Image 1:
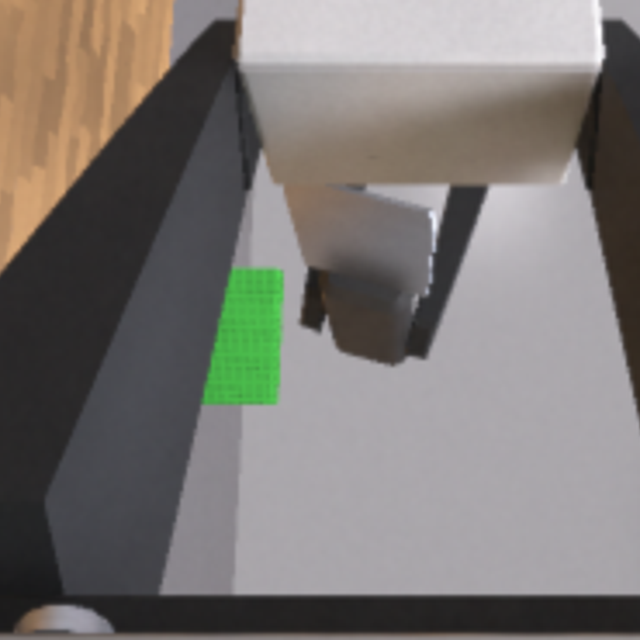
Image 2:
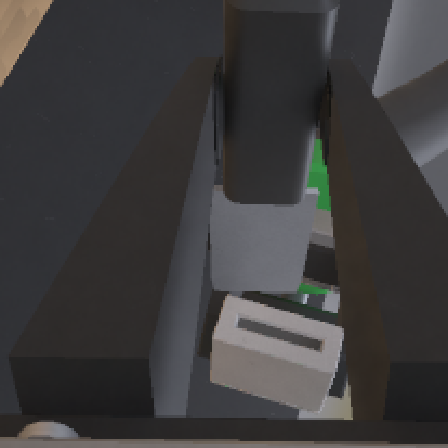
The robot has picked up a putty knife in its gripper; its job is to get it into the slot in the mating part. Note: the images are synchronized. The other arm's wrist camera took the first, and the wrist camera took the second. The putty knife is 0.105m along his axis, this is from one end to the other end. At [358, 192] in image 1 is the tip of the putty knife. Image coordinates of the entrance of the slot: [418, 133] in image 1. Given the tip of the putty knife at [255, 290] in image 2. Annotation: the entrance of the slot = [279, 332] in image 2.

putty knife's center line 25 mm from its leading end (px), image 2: [259, 243]
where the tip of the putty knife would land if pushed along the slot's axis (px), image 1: [350, 129]
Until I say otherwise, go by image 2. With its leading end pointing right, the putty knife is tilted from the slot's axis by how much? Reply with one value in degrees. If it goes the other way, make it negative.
1.3
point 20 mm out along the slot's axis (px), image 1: [418, 192]
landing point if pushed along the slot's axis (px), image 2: [250, 325]
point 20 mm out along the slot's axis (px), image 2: [286, 299]
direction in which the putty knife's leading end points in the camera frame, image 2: [-0.05, 0.65, 0.76]
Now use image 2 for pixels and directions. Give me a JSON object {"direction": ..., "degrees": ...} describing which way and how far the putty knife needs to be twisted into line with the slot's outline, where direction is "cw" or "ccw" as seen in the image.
{"direction": "cw", "degrees": 14.9}
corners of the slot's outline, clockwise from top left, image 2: [239, 315], [322, 339], [320, 350], [236, 325]
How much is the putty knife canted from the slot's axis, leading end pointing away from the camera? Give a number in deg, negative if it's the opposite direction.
3.0
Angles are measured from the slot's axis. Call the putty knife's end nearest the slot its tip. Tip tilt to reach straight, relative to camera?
3.0° toward the camera.
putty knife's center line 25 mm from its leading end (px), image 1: [363, 241]
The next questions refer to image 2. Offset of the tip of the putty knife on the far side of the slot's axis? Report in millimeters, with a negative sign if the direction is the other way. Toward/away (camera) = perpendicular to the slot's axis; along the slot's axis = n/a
0.3
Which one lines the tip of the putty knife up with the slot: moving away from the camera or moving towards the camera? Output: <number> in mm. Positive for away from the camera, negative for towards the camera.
-0.3
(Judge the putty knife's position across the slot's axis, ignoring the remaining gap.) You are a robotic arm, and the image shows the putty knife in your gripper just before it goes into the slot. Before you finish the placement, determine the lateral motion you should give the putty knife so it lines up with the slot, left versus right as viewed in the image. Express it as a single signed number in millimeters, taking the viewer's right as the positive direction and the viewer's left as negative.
+8.7 mm
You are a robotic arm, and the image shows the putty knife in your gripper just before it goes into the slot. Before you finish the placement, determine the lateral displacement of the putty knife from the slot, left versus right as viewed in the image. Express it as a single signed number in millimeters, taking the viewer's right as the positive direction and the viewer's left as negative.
-8.7 mm
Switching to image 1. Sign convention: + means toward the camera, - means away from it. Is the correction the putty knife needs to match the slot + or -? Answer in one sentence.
The correction is +.
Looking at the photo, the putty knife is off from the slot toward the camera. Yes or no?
No
